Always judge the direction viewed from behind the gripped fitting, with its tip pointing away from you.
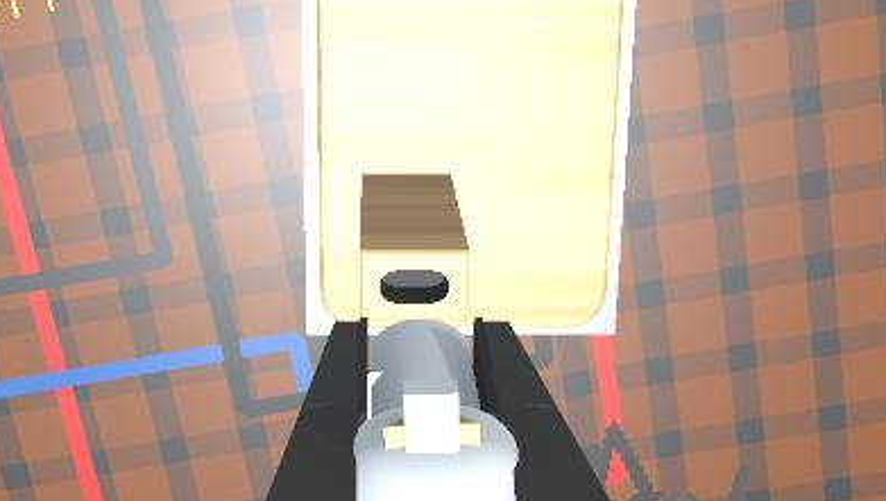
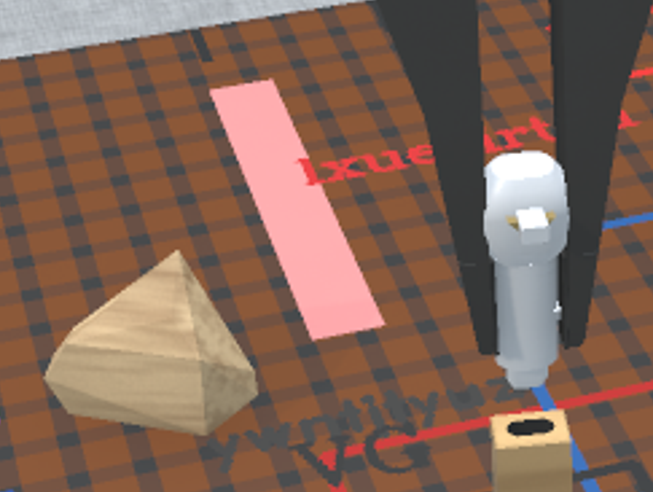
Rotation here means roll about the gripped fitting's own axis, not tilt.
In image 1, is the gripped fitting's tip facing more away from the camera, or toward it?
Away
